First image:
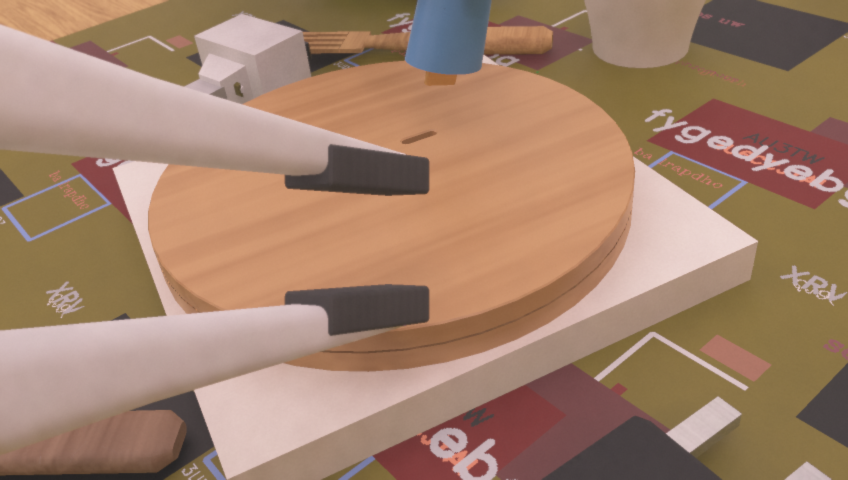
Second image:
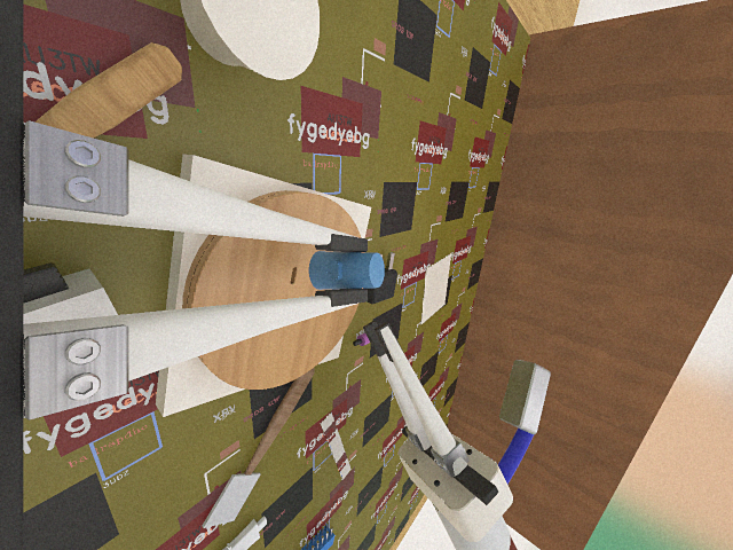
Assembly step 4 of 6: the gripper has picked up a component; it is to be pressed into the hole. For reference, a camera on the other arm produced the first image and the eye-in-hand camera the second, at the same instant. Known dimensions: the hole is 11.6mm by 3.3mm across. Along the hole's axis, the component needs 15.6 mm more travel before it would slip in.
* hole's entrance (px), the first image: x=419, y=136
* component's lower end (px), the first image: x=439, y=84
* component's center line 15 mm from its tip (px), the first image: x=448, y=35
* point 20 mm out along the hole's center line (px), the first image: x=412, y=77
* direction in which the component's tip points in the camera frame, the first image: [-0.16, 0.84, 0.52]
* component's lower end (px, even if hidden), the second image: x=312, y=270
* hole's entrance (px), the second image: x=294, y=275
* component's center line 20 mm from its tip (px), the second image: x=335, y=270
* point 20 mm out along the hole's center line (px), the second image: x=313, y=284
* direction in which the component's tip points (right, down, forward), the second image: [-0.81, 0.00, 0.59]
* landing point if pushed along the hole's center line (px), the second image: x=297, y=264
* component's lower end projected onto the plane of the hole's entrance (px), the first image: x=443, y=129

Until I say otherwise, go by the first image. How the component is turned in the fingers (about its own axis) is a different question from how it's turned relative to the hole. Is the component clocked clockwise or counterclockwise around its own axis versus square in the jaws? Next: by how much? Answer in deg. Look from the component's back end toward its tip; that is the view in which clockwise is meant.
0.0°

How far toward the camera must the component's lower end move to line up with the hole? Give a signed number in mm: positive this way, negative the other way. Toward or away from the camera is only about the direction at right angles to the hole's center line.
2.5

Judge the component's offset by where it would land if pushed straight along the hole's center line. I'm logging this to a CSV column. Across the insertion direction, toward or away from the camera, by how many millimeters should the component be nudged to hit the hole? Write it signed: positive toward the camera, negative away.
2.5

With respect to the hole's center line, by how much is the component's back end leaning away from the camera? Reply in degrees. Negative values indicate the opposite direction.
5.2

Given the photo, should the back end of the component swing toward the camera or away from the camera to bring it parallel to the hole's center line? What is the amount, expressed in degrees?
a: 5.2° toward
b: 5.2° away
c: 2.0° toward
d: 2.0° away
a

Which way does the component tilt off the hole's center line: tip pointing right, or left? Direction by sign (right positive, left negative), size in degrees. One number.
-15.0

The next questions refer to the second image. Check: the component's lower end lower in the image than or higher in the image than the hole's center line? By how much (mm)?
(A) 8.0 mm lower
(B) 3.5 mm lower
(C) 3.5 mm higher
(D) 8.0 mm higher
D
